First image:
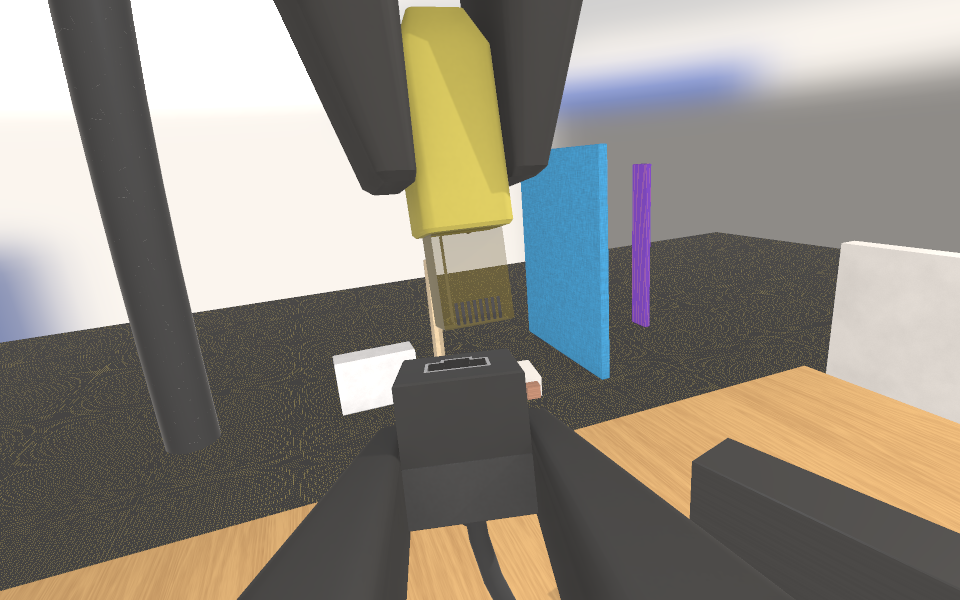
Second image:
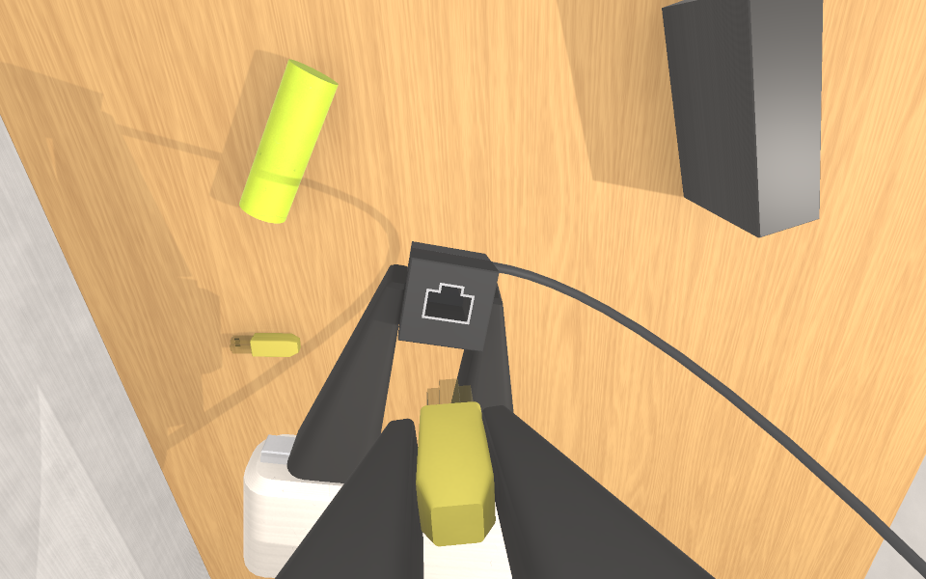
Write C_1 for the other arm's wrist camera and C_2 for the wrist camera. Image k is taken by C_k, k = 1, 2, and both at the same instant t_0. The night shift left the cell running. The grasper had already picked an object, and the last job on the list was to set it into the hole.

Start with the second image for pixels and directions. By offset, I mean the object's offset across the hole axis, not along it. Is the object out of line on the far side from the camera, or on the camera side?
On the far side from the camera, 21.8 mm.
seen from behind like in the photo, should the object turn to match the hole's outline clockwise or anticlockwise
clockwise
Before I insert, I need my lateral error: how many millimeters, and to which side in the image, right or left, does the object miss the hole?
3.9 mm, left
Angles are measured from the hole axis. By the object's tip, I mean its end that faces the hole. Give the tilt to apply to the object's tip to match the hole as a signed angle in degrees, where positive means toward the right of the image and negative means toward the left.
-2°
